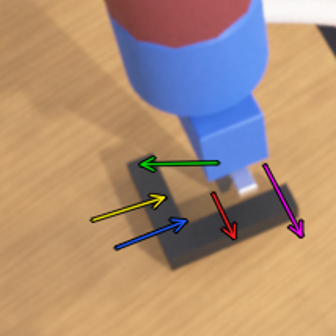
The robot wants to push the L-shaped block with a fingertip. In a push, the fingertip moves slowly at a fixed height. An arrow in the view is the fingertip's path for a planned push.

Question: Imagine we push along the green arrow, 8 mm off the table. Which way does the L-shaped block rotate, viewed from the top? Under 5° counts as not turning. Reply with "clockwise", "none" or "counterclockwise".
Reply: counterclockwise
